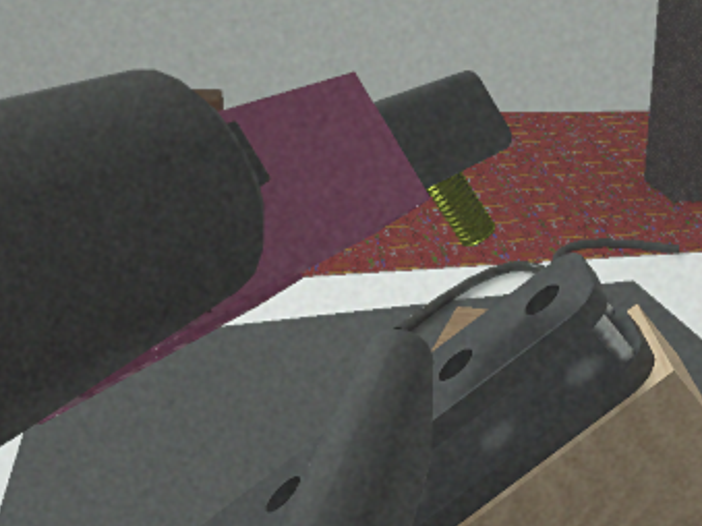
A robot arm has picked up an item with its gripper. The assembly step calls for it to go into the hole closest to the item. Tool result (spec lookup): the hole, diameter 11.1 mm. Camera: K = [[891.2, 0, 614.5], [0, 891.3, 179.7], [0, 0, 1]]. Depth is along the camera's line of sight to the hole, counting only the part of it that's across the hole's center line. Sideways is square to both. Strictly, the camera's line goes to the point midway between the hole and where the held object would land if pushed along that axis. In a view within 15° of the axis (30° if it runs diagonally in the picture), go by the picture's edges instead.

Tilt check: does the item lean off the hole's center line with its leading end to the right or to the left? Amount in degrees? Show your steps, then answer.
Leading end at (479, 235)
10 mm back along its center line: (459, 203)
If it were straight, that would be at (454, 205)
The difference has a component of 5.0 px to the right
At about 4.11 px/mm, that's 5.0 / 4.11 = 1.2 mm
Its back end leans asin(1.2 / 10) = 7° that way, so its leading end points to the left
=> 7 degrees left
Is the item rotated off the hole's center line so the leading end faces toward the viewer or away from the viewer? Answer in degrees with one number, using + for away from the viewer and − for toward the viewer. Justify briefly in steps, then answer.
Leading end at (479, 235)
10 mm back along its center line: (459, 203)
If it were straight, that would be at (454, 205)
The difference has a component of 1.1 px toward the viewer
At about 1.07 px/mm, that's 1.1 / 1.07 = 1.0 mm
Its back end leans asin(1.0 / 10) = 6° that way, so its leading end points away from the viewer
=> 6
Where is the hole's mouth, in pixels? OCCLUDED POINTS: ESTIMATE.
(541, 299)
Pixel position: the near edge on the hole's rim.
(547, 306)
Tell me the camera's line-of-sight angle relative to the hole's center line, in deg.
67
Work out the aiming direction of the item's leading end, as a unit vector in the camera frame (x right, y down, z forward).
[0.43, 0.80, 0.42]
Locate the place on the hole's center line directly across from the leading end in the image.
(484, 231)
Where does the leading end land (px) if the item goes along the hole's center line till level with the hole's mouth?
(536, 302)
